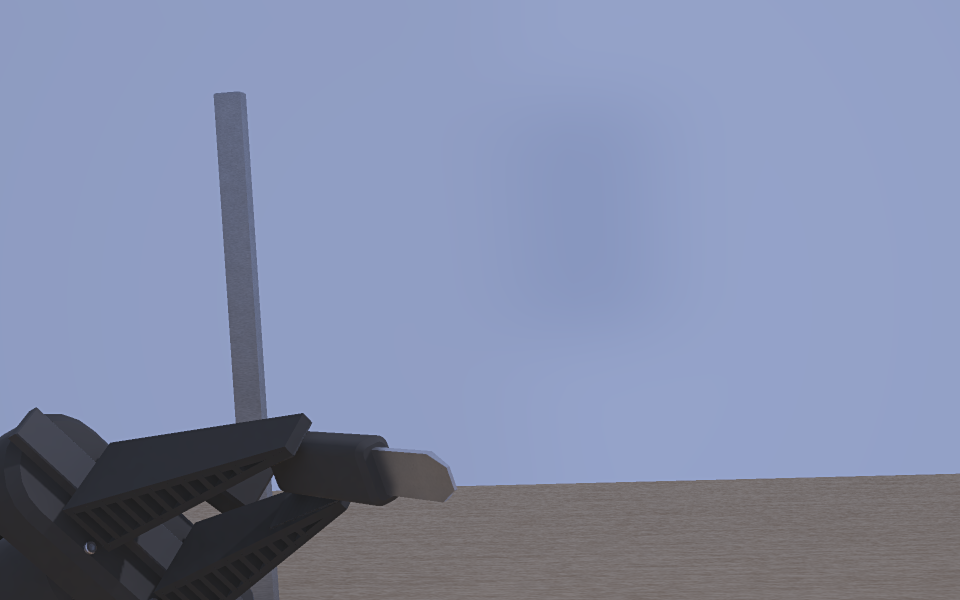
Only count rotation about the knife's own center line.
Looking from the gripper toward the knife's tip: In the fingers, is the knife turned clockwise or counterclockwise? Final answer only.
Counterclockwise

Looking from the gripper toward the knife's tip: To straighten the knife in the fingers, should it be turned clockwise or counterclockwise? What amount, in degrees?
24° clockwise
